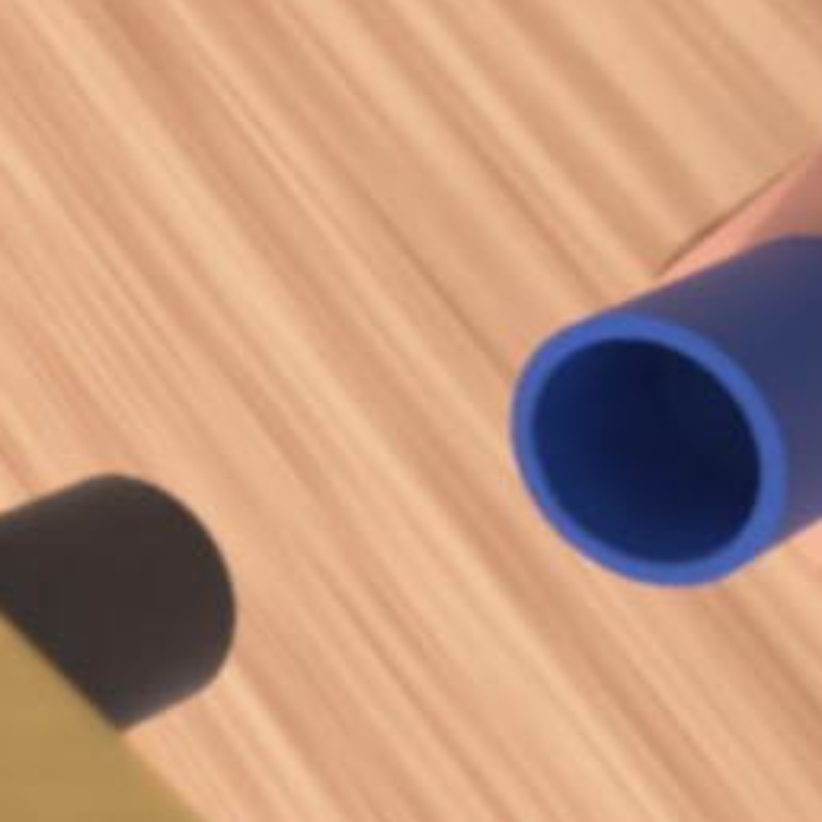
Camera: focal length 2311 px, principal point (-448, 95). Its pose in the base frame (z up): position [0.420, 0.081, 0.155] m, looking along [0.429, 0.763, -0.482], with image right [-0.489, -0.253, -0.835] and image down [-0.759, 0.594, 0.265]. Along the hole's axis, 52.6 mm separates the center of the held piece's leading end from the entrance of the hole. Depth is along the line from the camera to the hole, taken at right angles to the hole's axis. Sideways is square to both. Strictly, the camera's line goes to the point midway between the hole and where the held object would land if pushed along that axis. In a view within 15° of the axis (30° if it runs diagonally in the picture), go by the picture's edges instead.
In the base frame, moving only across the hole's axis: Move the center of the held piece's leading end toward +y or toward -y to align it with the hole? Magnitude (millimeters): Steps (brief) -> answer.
Move toward the bottom of the picture ≈ 7.0 mm, along [-0.99, 0.17, 0.03]
Move away from the viewer ≈ -6.6 mm, along [0.17, 0.97, 0.17]
y: 7.0 × 0.17 + -6.6 × 0.97 = -5.2 mm
Final answer: -y, 5.2 mm
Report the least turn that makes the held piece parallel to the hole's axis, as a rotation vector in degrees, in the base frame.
[-2, 0, 0]
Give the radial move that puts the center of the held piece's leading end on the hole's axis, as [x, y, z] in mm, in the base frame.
[-8.0, -5.2, -0.9]
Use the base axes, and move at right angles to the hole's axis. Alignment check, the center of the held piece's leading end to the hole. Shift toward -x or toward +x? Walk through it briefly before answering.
Move toward the bottom of the picture ≈ 7.0 mm, along [-0.99, 0.17, 0.03]
Move away from the viewer ≈ -6.6 mm, along [0.17, 0.97, 0.17]
x: 7.0 × -0.99 + -6.6 × 0.17 = -8.1 mm
Final answer: -x
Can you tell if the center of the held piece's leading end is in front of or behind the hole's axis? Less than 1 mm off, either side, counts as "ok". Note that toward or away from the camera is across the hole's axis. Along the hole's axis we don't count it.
behind
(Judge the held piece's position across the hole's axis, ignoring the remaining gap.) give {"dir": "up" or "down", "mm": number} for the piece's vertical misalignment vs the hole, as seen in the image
{"dir": "up", "mm": 7.0}
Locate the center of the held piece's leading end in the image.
(140, 585)
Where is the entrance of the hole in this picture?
(641, 450)
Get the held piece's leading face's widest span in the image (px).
231 px
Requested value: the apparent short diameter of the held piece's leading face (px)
169 px
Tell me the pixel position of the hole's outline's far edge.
(550, 492)
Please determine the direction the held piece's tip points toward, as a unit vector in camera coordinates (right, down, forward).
[0.76, -0.14, 0.64]
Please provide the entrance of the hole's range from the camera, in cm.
20.9 cm
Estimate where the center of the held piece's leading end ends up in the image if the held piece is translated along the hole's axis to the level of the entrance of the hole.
(530, 405)
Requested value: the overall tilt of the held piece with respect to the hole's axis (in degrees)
2 degrees
